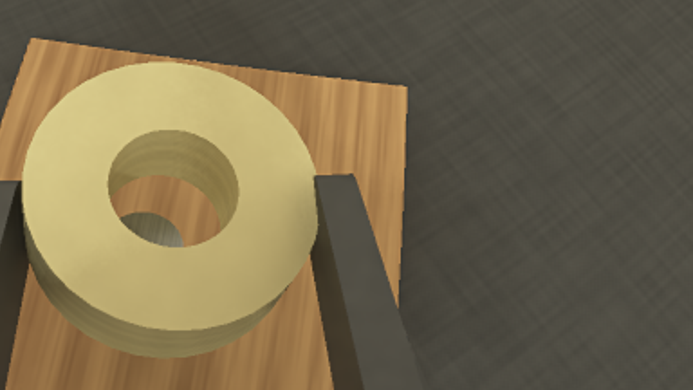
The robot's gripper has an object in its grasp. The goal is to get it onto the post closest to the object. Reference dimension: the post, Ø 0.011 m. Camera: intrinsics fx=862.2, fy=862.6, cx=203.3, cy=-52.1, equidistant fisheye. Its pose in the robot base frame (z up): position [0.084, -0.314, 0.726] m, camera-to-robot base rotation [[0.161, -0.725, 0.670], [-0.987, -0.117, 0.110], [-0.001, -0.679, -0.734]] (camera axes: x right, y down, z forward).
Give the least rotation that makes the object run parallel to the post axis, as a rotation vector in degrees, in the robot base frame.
[-9, -1, 0]

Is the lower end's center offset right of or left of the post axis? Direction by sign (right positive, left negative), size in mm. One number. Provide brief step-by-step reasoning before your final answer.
Lower end at x=161, y=228, post at x=141, y=249
Gap along the axis ≈ 5.5 mm
Pushed straight on, it lands at x=163, y=244
Its miss has a component of 22.2 px right
Scale that way ≈ 7.62 px/mm
Offset = 22.2 / 7.62 = 2.9 mm
So: 2.9

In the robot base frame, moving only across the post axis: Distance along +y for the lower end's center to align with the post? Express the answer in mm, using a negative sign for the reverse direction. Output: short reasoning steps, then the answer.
Move right ≈ -2.9 mm, along [0.31, -0.95, 0.00]
Move farther from the camera ≈ -0.3 mm, along [0.95, 0.31, 0.00]
y: -2.9 × -0.95 + -0.3 × 0.31 = 2.7 mm
So: 2.7

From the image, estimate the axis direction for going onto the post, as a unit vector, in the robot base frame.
[0.00, 0.00, -1.00]

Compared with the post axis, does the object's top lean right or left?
Right

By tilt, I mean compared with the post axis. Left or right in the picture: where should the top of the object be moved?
Left

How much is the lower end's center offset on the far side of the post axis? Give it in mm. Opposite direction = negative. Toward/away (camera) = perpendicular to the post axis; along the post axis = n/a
0.3

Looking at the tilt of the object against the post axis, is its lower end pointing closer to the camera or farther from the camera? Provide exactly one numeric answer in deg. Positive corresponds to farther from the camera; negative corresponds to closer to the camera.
2

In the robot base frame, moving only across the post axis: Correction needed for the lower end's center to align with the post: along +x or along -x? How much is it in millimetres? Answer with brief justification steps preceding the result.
Move right ≈ -2.9 mm, along [0.31, -0.95, 0.00]
Move farther from the camera ≈ -0.3 mm, along [0.95, 0.31, 0.00]
x: -2.9 × 0.31 + -0.3 × 0.95 = -1.2 mm
So: -x, 1.2 mm

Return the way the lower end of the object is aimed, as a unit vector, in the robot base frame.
[-0.01, 0.16, -0.99]
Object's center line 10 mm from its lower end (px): x=171, y=194
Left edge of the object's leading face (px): x=24, y=235
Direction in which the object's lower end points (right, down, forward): [-0.15, 0.66, 0.73]
